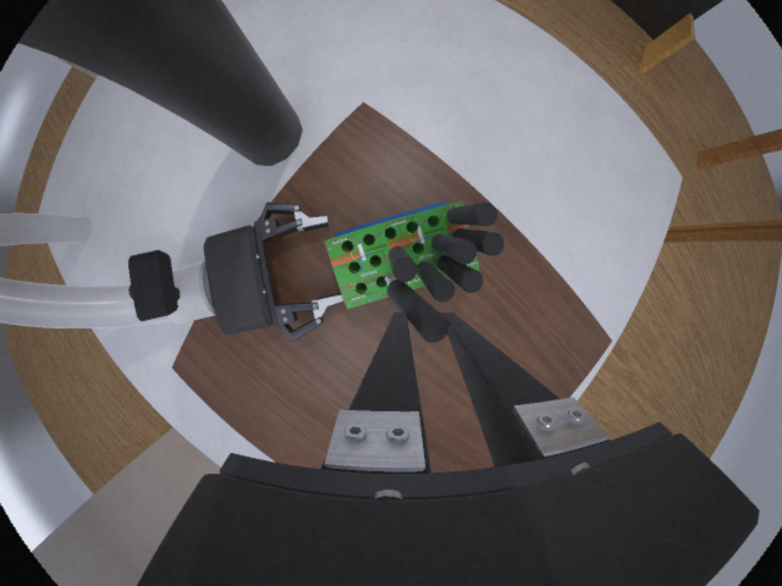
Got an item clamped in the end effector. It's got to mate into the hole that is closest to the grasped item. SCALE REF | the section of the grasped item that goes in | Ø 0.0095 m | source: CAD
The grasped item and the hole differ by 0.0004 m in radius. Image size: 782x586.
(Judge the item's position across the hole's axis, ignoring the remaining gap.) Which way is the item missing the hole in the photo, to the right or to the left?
It's missing it to the right.
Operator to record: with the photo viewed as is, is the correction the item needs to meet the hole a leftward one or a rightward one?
Leftward
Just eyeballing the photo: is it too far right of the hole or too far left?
It's too far right.
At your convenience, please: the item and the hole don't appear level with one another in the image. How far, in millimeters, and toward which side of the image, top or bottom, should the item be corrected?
Toward the bottom, 4.3 mm
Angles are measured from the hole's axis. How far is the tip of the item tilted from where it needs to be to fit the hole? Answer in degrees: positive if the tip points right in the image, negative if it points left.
-10.6°
